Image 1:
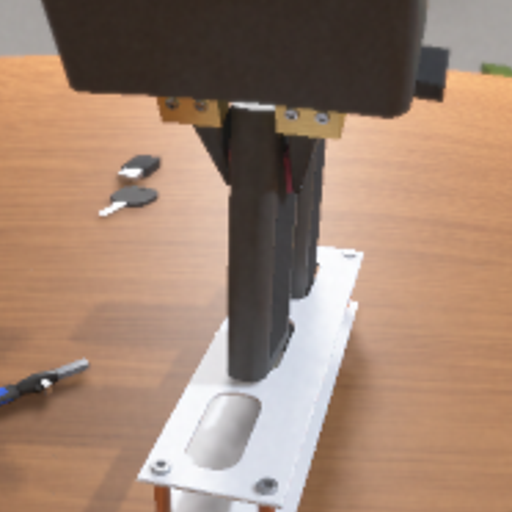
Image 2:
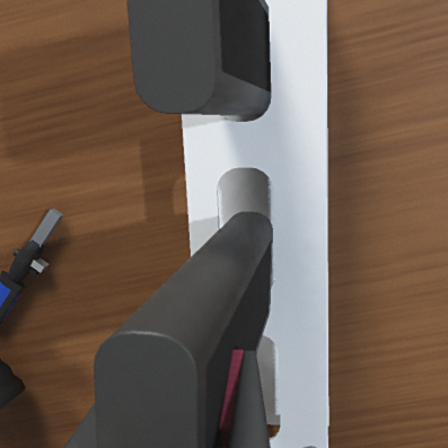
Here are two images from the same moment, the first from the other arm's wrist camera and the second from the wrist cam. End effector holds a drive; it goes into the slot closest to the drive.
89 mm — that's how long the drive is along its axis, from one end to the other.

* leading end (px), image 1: x=258, y=353
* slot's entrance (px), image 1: x=264, y=341
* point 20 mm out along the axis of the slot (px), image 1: x=266, y=291
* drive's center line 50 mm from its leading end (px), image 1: x=263, y=217
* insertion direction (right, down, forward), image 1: [-0.06, 0.79, 0.61]
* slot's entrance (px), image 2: x=246, y=232
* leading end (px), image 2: x=249, y=269
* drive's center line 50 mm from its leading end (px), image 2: x=211, y=337
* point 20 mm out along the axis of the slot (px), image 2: x=234, y=248
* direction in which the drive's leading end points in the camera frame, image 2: [0.07, -0.23, 0.97]
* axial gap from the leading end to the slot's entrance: 1.8 mm
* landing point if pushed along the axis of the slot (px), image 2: x=249, y=268
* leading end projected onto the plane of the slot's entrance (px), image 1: x=258, y=358

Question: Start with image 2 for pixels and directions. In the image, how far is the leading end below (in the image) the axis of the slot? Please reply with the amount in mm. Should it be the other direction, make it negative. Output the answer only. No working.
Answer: 11.1

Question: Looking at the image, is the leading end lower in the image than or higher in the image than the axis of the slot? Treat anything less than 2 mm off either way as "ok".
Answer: lower

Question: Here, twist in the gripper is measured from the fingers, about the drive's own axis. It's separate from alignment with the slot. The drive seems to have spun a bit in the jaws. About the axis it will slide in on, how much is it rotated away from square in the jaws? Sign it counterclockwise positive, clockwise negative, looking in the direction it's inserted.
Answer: -4°

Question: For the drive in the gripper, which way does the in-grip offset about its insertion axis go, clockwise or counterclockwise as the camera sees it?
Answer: clockwise

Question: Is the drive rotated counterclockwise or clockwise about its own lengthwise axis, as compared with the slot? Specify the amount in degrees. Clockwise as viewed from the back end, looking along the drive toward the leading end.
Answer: clockwise, 4 deg

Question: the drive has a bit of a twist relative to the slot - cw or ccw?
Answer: cw

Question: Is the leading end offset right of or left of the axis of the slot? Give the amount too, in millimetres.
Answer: right, 0.7 mm
